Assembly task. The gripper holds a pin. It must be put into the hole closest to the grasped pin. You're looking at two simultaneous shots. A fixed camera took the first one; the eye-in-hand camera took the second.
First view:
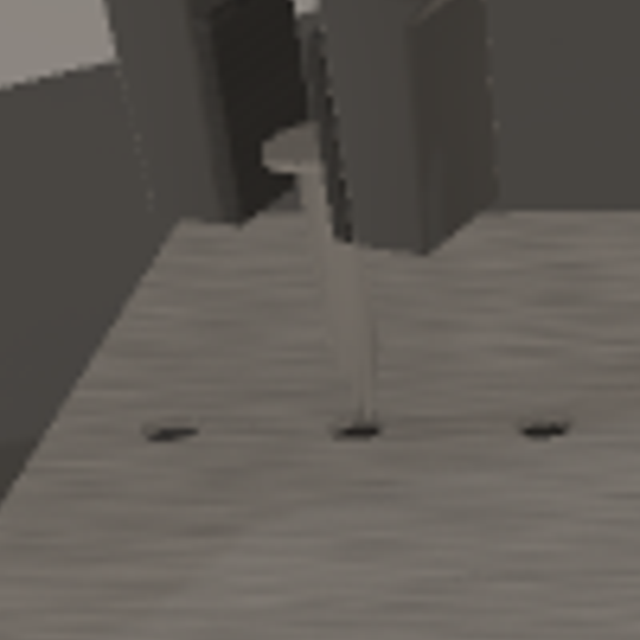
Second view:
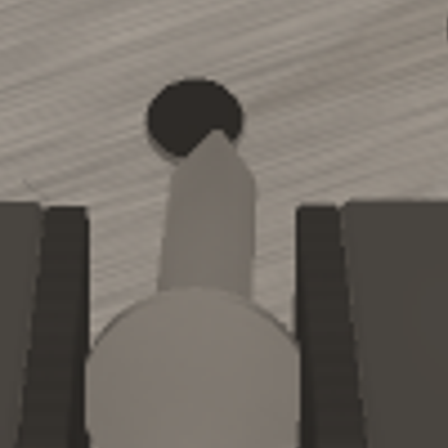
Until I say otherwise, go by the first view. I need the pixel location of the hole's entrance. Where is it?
(357, 426)
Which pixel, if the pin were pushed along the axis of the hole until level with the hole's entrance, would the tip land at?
(368, 428)
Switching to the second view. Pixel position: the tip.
(216, 134)
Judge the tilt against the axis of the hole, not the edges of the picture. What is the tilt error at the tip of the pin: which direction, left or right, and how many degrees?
Right, 2°
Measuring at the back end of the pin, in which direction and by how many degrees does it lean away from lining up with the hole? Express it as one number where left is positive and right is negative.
+2°
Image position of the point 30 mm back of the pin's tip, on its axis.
(198, 370)
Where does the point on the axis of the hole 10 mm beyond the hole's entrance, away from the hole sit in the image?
(194, 192)
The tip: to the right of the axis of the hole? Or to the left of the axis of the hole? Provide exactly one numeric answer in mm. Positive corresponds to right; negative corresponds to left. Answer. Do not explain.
+1.4
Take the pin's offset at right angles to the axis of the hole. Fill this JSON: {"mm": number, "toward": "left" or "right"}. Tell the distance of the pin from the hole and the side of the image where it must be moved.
{"mm": 1.4, "toward": "left"}
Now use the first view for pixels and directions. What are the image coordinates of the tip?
(366, 417)
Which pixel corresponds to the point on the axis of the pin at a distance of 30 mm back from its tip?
(322, 167)
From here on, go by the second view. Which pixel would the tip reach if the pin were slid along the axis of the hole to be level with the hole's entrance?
(216, 125)
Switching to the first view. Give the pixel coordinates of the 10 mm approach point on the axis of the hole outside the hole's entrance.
(346, 344)
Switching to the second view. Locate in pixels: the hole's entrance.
(194, 124)
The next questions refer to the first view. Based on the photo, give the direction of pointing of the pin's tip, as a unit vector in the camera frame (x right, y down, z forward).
[0.06, 0.91, 0.42]
